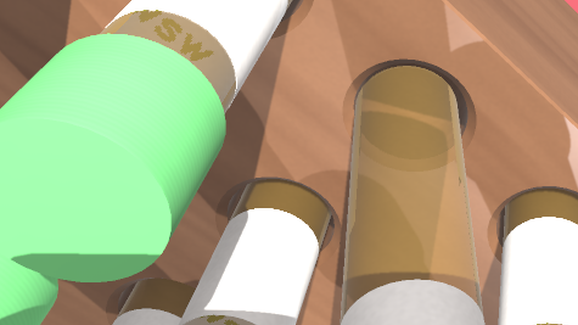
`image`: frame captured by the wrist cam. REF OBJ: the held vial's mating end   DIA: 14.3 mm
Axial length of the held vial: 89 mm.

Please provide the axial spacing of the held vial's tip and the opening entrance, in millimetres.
2.0
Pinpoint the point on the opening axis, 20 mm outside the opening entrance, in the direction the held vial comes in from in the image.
(389, 201)
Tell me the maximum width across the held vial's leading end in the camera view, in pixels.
91
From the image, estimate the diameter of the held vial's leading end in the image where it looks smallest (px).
76
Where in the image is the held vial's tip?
(406, 106)
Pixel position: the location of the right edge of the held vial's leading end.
(450, 113)
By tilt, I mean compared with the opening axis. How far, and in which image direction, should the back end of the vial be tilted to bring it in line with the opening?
8° to the left
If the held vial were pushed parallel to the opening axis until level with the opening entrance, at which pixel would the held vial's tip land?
(408, 99)
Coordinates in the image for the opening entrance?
(409, 117)
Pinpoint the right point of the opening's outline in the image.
(465, 131)
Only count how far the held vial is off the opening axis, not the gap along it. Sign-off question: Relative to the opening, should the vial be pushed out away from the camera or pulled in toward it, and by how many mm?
Out away from the camera, 3.1 mm
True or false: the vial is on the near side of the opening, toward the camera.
True
